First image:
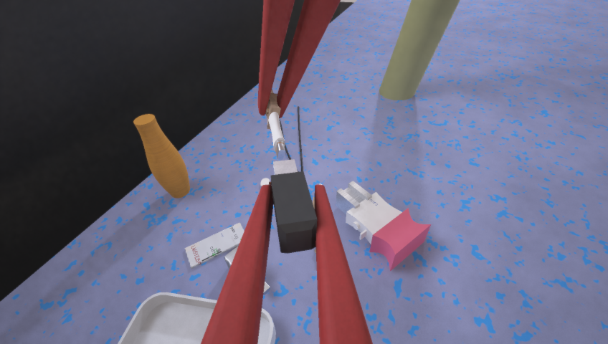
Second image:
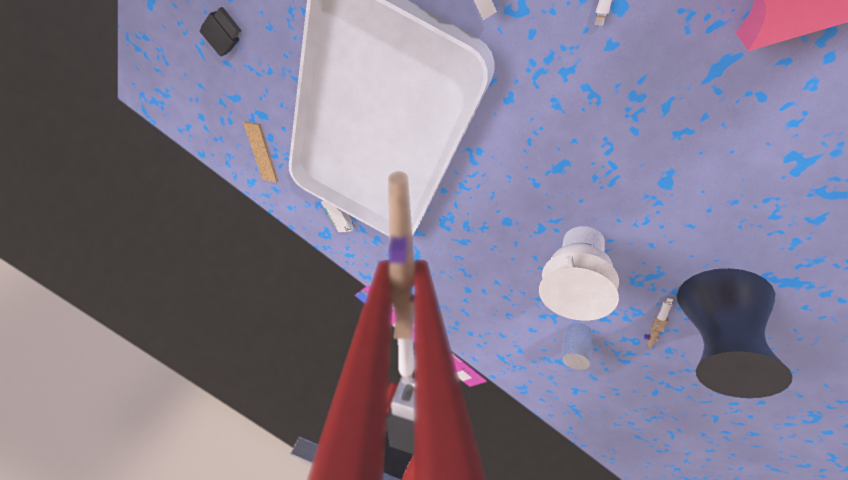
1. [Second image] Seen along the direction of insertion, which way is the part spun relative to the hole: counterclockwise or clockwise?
It's spun counterclockwise.
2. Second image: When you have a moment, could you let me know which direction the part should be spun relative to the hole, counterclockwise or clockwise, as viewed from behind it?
Clockwise
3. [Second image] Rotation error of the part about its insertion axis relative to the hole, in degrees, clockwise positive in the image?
-14.4
